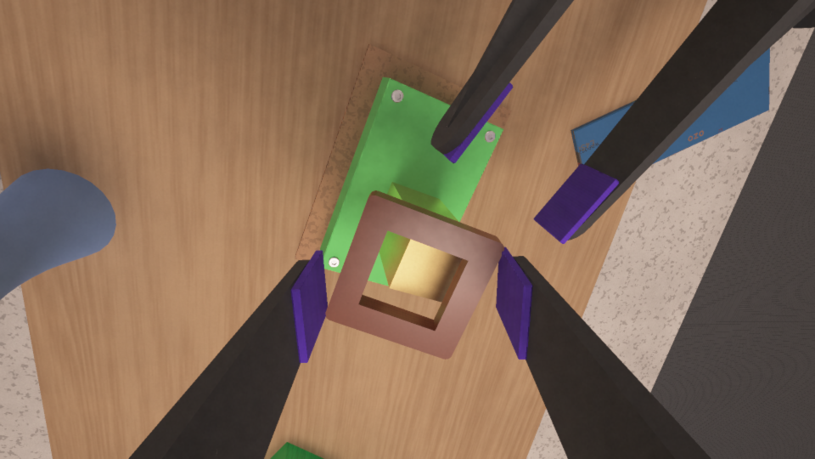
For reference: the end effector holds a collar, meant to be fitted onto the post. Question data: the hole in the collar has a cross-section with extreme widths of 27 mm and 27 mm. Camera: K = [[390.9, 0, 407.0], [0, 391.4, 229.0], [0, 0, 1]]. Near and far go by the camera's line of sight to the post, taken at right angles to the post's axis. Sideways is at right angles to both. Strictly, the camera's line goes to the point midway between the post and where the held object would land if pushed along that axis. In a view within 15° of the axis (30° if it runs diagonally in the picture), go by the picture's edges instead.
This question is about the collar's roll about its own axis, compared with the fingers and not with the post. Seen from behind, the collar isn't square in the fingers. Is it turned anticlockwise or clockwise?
clockwise

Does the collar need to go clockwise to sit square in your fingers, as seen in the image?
No

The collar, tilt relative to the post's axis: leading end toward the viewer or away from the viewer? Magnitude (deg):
away, 9°

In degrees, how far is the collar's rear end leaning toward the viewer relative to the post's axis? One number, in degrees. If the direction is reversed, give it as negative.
9

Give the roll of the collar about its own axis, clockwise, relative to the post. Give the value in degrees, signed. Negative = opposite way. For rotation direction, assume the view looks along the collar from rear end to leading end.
-1

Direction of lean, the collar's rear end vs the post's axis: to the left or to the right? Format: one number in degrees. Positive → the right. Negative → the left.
-8

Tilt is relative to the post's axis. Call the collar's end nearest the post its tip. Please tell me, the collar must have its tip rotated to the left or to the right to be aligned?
To the left.

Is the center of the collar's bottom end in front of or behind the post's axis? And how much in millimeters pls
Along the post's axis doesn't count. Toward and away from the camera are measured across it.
in front, 4.5 mm

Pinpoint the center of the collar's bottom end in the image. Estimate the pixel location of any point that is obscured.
(412, 273)

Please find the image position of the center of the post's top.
(434, 267)

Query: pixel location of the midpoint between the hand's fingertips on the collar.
(411, 279)

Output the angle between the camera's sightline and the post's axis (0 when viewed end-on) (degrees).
31°

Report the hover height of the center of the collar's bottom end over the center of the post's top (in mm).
4.9 mm

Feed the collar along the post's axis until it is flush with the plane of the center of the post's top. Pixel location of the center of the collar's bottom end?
(409, 266)
